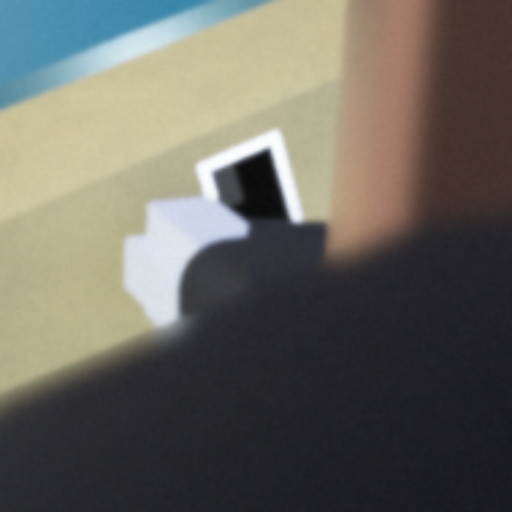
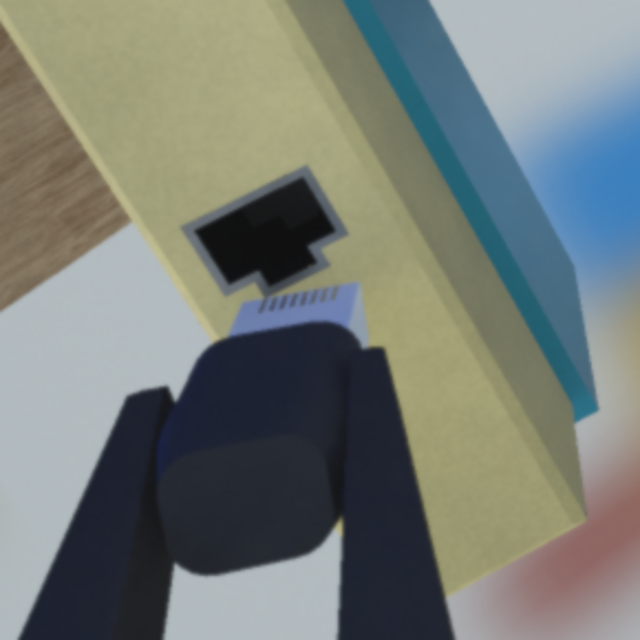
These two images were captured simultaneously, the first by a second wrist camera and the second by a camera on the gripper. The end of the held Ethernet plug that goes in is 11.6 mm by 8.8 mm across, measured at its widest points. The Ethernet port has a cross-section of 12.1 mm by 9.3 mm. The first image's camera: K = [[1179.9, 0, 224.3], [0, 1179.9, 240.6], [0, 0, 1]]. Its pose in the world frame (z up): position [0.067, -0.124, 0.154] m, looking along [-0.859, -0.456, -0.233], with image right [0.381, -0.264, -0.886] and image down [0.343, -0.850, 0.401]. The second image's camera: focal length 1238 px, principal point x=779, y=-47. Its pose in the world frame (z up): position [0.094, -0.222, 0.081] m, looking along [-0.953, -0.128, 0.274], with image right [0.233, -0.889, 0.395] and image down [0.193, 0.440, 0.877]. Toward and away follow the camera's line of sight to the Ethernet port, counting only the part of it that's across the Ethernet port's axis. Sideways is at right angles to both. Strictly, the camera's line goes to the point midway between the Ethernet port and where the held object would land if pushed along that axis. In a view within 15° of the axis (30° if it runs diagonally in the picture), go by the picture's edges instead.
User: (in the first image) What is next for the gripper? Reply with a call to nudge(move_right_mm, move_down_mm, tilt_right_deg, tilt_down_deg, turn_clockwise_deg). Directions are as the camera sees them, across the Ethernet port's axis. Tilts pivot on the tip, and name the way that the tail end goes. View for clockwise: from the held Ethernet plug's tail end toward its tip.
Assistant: nudge(9.7, -2.5, -2, 0, -19)

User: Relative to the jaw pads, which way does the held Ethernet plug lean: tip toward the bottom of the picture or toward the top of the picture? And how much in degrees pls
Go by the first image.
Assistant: 0°
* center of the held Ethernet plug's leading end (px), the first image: x=176, y=254
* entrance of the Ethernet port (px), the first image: x=255, y=208
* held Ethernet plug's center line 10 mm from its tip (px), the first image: x=218, y=292
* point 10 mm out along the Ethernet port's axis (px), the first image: x=297, y=242
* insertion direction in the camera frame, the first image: [-0.38, -0.34, 0.86]
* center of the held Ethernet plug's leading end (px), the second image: x=307, y=320
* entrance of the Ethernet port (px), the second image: x=266, y=230
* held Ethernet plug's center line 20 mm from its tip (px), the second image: x=275, y=417
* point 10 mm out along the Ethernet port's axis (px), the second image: x=249, y=272
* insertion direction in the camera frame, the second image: [-0.23, -0.19, 0.95]
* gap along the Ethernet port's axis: 3 mm
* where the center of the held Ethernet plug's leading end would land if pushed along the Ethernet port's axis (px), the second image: x=310, y=308
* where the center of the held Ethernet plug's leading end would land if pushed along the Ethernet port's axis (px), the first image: x=167, y=245
